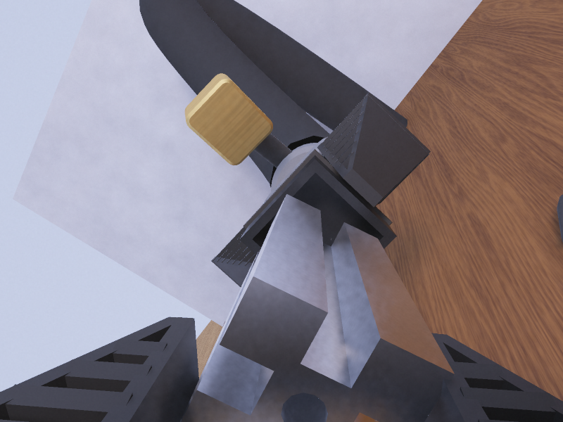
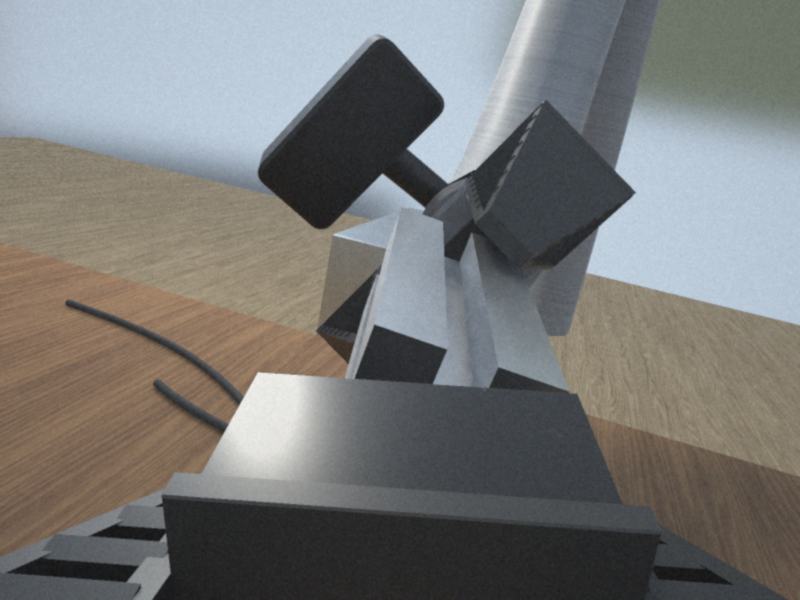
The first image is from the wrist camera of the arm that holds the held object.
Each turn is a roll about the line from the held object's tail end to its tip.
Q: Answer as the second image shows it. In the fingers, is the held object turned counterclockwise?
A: Yes
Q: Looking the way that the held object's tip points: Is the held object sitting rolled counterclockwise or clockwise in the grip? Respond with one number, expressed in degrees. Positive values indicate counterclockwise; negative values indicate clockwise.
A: -24
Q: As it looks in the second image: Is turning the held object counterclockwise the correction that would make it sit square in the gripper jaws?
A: No
